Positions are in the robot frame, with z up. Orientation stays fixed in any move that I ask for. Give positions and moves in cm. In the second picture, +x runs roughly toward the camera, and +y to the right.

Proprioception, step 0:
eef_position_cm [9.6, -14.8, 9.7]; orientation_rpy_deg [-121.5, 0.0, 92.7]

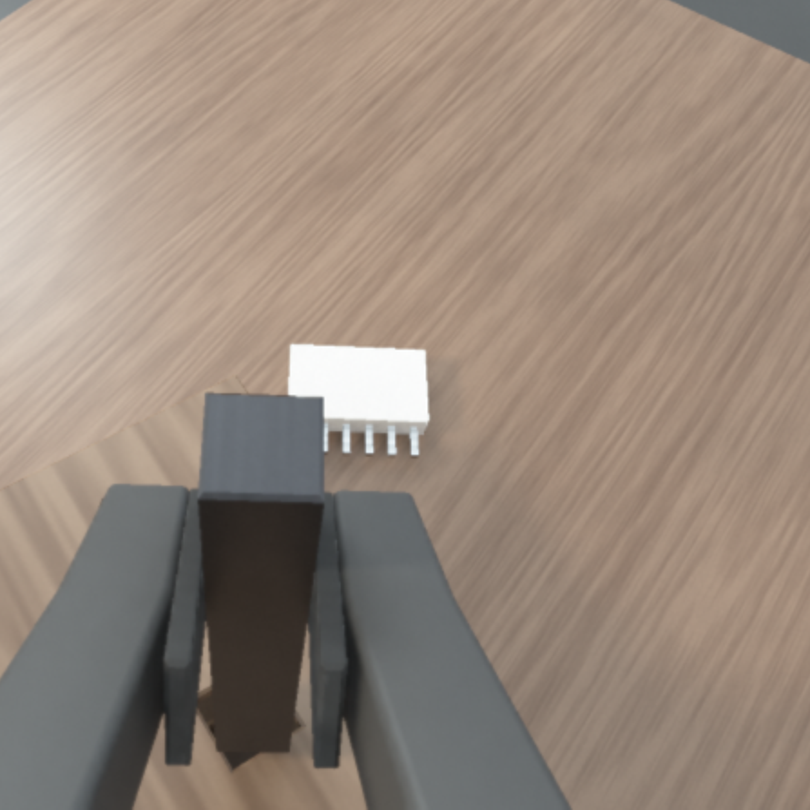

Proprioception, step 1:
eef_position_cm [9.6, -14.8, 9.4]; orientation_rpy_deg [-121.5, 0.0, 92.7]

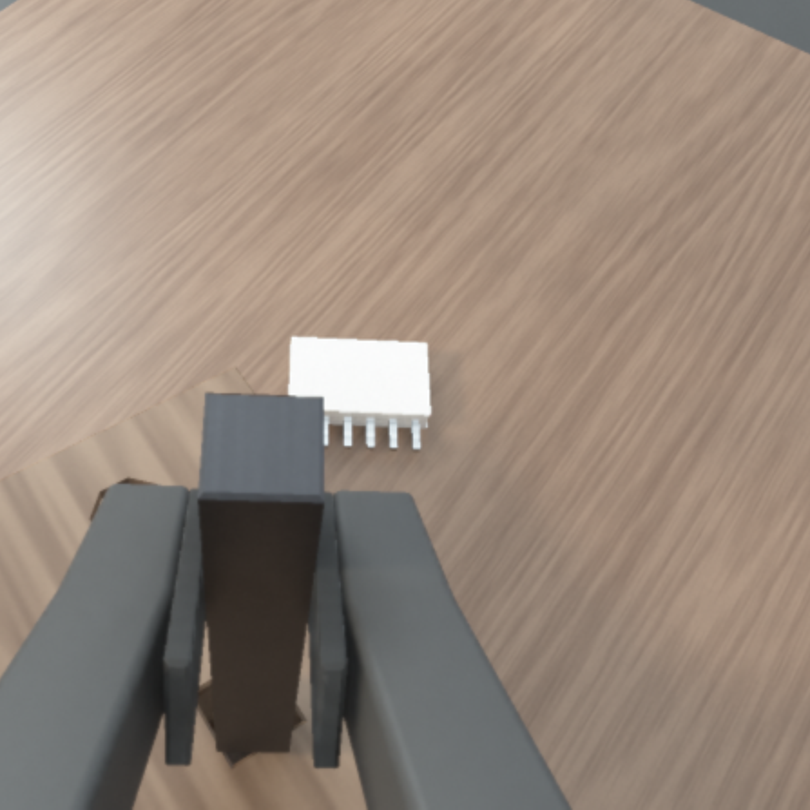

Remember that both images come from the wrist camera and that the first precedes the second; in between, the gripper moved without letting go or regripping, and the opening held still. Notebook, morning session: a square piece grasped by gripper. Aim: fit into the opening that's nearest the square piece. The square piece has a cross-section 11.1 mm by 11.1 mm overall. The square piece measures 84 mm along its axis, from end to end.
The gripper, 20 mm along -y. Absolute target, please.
[9.6, -16.8, 9.4]
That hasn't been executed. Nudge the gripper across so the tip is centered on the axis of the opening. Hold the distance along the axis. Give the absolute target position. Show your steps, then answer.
Now at [9.6, -14.8, 9.4]
Move by [-0.2, -0.1, 0.0]
x: 9.6 - 0.2 = 9.4
y: -14.8 - 0.1 = -14.9
z: 9.4 + 0.0 = 9.4
Answer: [9.4, -14.9, 9.4]
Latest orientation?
[-121.5, 0.0, 92.7]
